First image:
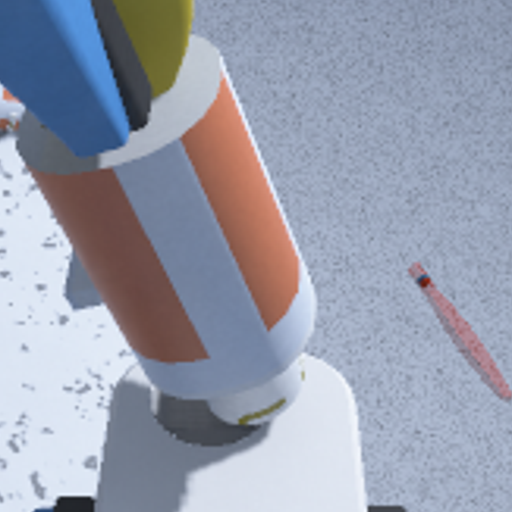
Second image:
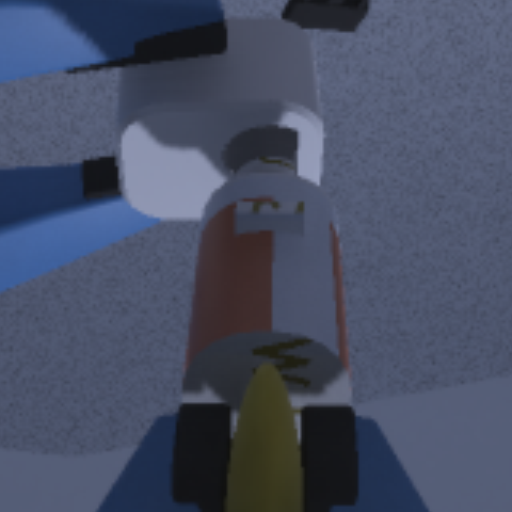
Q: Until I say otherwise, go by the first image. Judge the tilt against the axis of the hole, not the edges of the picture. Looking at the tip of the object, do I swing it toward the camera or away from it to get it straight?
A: Toward
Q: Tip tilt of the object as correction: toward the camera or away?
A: As correction, the tip should be tilted 4° toward the camera.
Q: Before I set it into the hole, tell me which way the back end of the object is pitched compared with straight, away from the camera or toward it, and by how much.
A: Toward the camera by 4°
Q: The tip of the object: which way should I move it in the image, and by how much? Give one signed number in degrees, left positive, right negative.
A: 19°
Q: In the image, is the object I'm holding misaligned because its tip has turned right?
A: Yes
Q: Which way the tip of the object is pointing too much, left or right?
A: It points too much to the right.
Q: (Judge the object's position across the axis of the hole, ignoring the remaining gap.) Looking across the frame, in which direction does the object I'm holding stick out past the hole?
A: To the right.
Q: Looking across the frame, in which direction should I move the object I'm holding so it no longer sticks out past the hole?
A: To the left.
